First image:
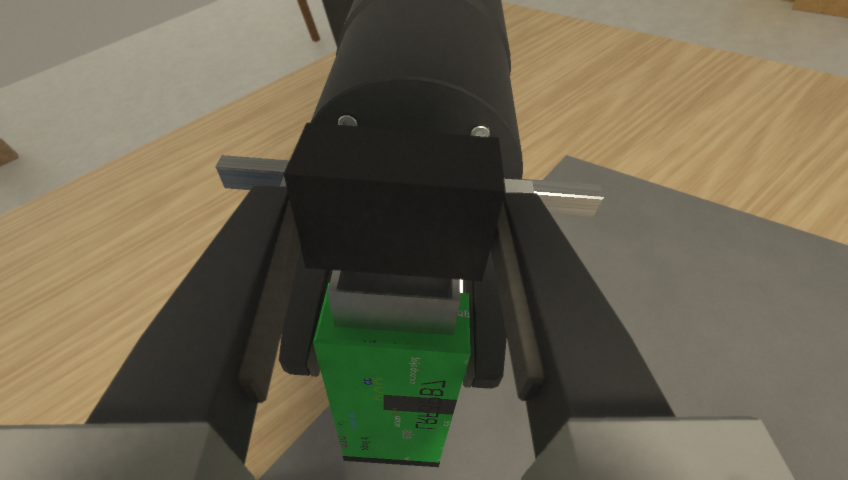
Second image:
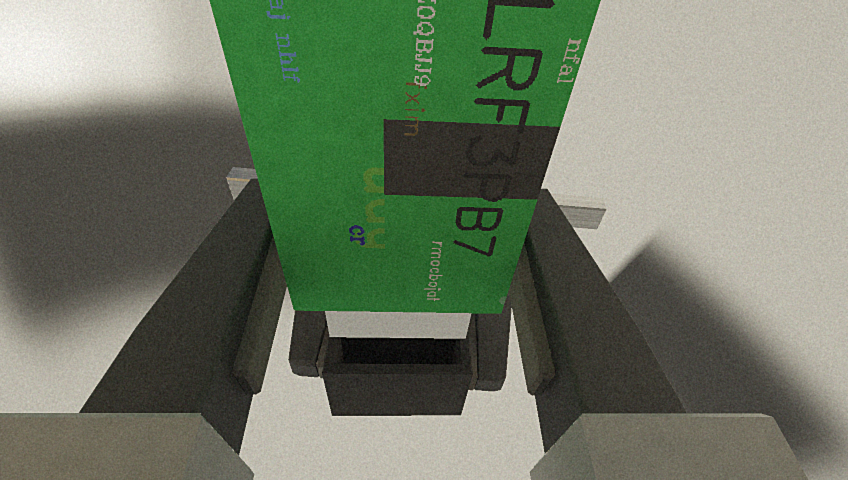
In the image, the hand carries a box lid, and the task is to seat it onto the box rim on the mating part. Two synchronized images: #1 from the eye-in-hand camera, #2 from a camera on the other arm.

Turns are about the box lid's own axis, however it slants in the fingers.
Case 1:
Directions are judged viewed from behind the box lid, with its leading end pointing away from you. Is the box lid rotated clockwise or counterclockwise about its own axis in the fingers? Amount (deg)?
Clockwise, 5°

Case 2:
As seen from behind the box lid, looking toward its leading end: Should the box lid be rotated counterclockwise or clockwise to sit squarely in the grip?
Counterclockwise
